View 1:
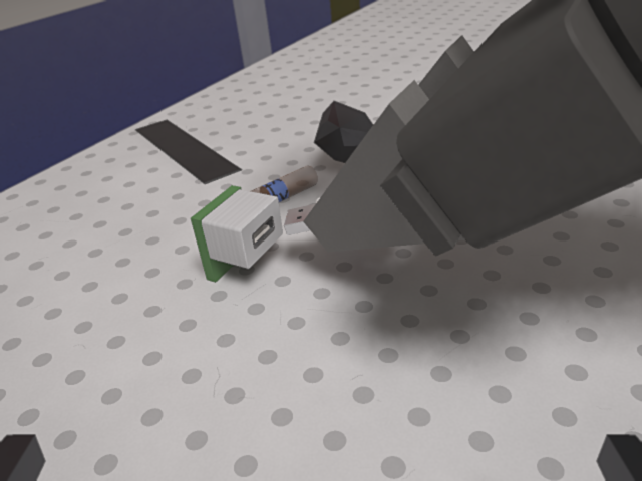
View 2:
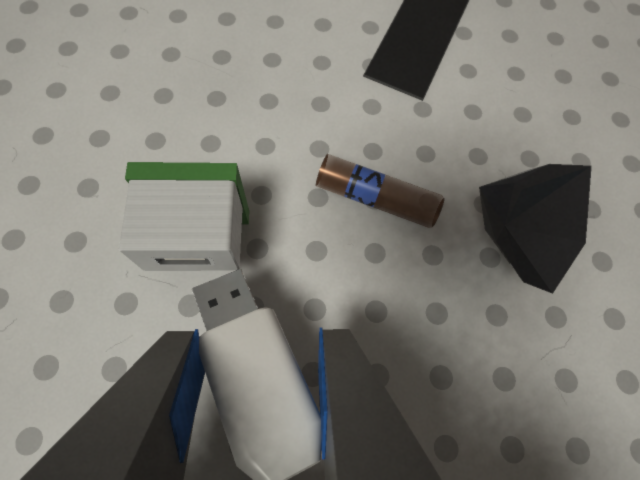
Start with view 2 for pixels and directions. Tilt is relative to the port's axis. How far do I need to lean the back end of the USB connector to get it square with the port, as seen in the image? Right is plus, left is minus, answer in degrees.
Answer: -21°
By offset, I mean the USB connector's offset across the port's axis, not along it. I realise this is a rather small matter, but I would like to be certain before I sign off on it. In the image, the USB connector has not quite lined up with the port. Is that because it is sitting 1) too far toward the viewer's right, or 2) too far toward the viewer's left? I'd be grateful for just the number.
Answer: 1
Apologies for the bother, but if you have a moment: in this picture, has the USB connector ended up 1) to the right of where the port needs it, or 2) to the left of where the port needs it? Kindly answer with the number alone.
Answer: 1
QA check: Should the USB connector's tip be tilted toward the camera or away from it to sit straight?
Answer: The tip should be tilted 17° toward the camera.
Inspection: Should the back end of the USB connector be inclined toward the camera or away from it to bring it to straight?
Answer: The back end should be inclined 17° away from the camera.
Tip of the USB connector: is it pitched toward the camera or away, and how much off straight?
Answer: Away, 17°
